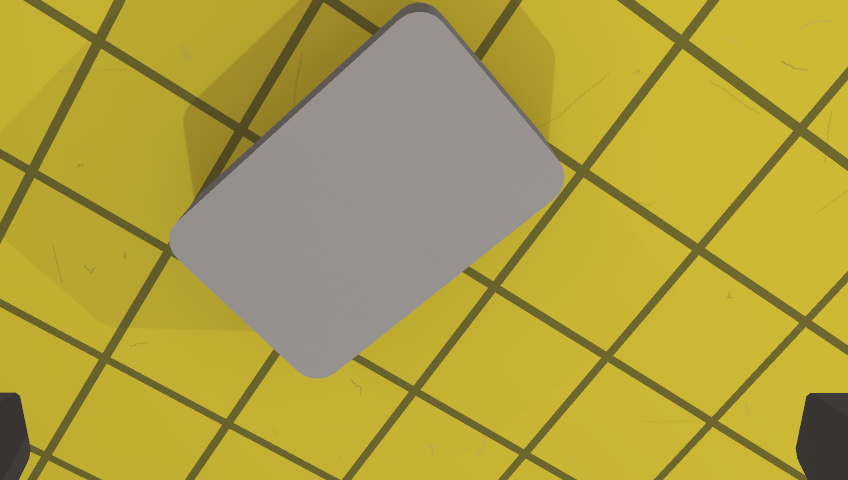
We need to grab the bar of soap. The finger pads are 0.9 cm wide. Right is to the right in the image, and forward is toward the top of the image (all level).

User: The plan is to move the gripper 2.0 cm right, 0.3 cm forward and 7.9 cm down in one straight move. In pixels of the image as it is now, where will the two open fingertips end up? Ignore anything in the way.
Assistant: [284, 201] and [730, 202]

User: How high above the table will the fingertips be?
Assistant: 4.3 cm

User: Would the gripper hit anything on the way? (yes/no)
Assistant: no
